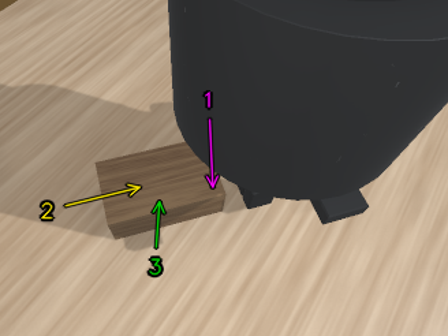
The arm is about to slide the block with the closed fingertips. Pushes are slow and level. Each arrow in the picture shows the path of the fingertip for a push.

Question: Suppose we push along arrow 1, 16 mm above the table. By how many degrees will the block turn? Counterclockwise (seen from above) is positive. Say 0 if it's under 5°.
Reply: -41
